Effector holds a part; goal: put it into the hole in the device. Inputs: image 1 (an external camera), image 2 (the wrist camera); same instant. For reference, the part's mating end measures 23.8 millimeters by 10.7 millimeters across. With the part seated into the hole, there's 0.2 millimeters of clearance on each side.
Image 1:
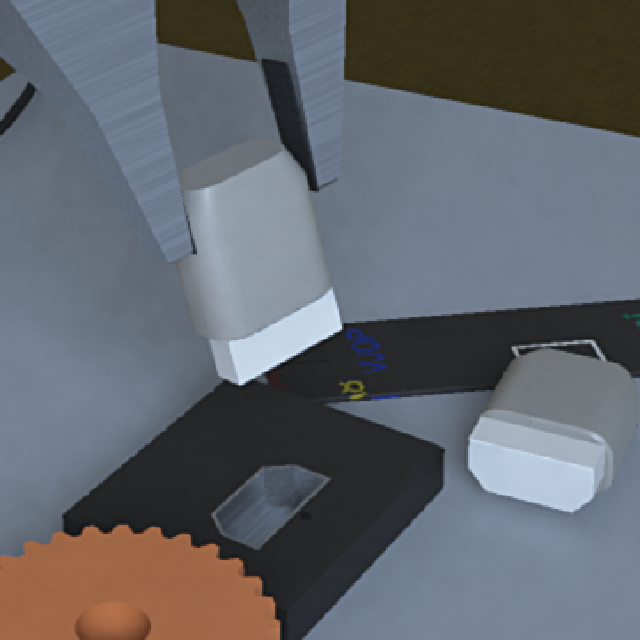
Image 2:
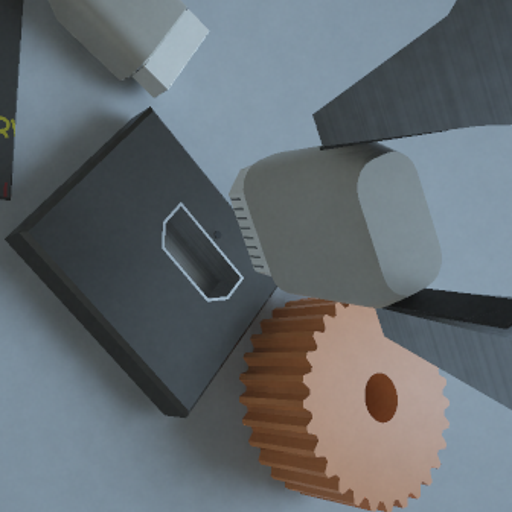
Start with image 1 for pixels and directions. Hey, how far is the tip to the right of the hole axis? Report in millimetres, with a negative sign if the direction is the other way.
1.8
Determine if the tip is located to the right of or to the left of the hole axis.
Right
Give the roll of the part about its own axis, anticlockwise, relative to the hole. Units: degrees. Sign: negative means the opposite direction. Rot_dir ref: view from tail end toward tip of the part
-20.0
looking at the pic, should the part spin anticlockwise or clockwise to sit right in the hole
anticlockwise
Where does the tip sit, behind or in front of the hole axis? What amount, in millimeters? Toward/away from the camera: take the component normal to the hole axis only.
Behind, 5.3 mm
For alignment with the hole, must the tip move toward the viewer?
Yes
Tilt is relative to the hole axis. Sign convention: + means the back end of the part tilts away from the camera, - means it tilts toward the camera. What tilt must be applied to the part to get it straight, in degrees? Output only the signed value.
-4.9
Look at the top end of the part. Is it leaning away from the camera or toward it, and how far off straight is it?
Away from the camera, 4.9 degrees
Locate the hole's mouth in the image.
(266, 501)
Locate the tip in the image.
(274, 350)
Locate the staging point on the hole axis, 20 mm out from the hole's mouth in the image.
(264, 408)
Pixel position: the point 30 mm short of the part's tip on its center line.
(235, 199)
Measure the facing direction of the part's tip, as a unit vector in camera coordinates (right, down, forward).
[0.25, 0.94, 0.24]
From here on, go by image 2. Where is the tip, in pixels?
(262, 222)
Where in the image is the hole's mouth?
(199, 257)
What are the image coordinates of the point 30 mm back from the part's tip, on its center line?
(368, 223)
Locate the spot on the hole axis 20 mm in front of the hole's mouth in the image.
(253, 244)
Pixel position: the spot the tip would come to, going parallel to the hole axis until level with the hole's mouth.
(182, 244)
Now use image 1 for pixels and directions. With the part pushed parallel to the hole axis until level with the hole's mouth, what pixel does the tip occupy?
(275, 484)
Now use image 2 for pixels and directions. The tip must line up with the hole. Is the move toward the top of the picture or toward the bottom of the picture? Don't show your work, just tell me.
Down
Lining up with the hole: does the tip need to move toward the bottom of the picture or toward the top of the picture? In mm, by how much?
Down, 4.0 mm
